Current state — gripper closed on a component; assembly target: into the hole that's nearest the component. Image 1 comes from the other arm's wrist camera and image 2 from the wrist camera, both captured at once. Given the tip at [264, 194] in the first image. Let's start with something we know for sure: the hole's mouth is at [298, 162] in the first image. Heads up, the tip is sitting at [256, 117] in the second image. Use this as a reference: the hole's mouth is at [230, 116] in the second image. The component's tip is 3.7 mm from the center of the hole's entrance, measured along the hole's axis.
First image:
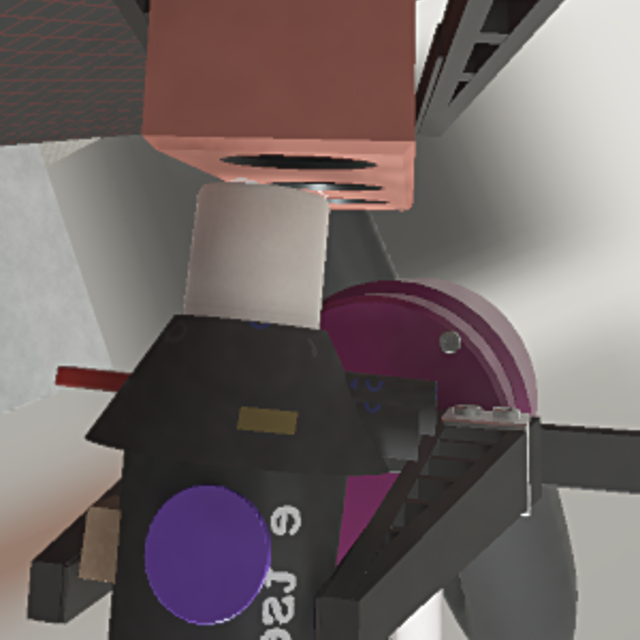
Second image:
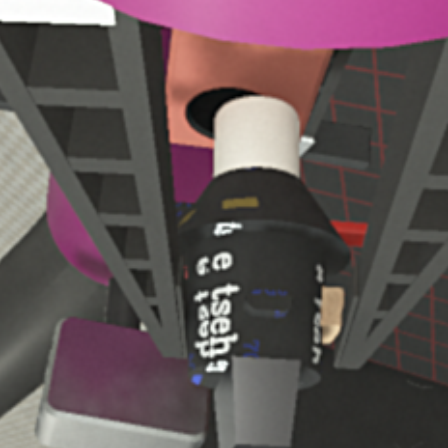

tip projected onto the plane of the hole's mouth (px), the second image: [257, 103]
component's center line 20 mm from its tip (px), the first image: [247, 353]
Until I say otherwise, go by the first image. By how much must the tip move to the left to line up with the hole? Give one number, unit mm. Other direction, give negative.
-4.3
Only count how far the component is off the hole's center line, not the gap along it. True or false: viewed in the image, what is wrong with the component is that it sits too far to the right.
False
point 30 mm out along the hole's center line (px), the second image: [221, 237]
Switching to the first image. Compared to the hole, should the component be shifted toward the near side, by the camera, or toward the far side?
Toward the near side, 6.2 mm.
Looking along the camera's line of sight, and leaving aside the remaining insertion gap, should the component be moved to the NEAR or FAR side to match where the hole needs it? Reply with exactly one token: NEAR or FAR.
NEAR
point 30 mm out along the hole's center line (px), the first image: [290, 414]
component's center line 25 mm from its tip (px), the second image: [255, 227]
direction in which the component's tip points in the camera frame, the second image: [0.03, -0.94, 0.35]
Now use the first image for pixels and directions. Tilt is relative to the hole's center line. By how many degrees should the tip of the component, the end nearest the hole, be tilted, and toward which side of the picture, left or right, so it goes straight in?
4° to the left
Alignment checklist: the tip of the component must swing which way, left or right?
left
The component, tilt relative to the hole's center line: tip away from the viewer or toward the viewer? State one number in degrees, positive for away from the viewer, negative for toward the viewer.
5
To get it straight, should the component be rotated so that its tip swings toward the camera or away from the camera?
Toward the camera
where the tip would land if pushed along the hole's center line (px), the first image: [265, 166]
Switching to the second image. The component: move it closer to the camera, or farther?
Farther
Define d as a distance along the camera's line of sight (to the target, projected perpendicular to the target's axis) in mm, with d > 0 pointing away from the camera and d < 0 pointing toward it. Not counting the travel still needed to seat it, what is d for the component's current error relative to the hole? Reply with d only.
-5.1
